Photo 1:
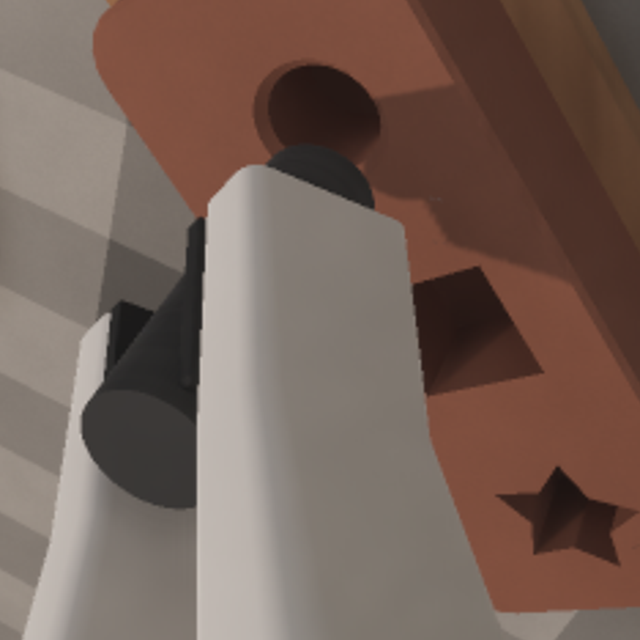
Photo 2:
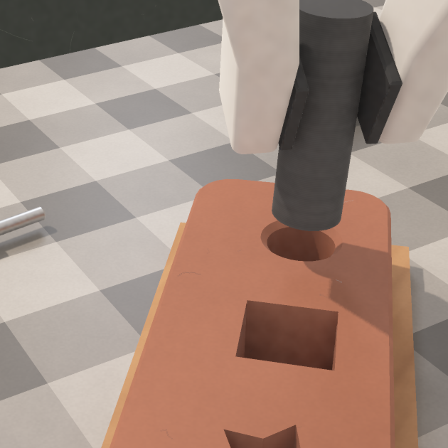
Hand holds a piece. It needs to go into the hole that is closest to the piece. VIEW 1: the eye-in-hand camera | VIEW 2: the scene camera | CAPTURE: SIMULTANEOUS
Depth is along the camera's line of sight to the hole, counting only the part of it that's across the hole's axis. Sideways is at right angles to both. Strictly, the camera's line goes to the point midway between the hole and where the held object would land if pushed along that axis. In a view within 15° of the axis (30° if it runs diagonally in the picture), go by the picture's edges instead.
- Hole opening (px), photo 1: (319, 124)
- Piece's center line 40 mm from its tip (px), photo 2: (330, 35)
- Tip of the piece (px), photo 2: (306, 213)
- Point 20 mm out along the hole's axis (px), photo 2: (307, 159)
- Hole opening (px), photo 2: (301, 238)
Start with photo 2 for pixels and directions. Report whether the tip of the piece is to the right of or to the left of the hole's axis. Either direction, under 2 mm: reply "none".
none
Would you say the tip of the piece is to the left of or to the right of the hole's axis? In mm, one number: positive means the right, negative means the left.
+0.6
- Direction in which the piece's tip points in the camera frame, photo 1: [0.44, -0.57, 0.70]
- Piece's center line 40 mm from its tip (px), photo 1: (175, 410)
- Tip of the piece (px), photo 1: (316, 198)
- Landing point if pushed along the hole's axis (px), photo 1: (344, 155)
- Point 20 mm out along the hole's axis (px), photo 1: (255, 212)
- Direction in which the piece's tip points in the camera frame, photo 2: [0.00, 0.88, 0.47]
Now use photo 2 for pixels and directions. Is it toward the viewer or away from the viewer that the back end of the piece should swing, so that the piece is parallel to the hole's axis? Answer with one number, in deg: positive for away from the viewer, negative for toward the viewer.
-1
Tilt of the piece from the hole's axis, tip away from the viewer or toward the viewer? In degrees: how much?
Toward, 1 degree
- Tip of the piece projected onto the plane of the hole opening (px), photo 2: (302, 251)
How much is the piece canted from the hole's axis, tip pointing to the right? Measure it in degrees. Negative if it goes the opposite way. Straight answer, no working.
-2
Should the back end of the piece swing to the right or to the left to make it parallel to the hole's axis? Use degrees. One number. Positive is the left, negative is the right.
+2
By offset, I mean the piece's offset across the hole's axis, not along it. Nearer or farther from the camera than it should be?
nearer
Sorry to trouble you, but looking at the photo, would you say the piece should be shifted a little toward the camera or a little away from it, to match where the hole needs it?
away
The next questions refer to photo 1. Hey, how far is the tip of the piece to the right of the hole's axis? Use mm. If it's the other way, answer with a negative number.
+4.8
